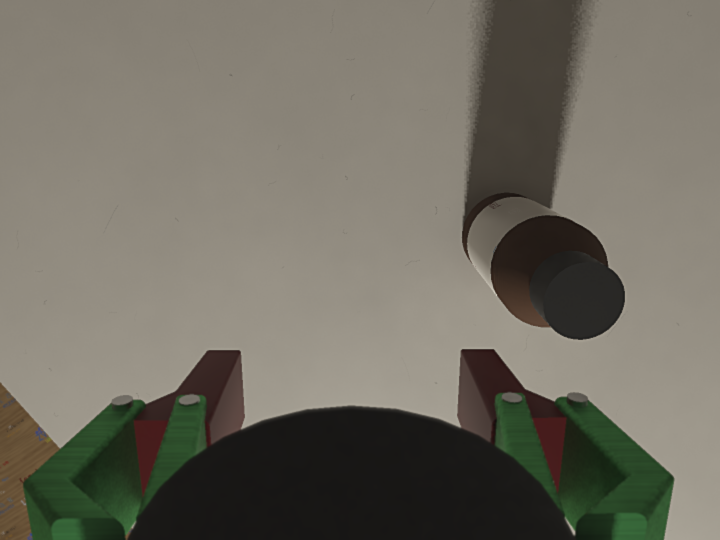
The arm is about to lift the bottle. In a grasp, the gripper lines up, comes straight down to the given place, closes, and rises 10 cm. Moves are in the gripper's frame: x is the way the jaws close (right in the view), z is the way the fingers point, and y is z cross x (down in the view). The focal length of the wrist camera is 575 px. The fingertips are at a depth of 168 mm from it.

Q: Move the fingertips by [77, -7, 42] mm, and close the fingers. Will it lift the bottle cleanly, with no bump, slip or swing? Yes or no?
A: Yes

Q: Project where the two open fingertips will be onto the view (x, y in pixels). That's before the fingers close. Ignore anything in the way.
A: [478, 310] and [651, 309]
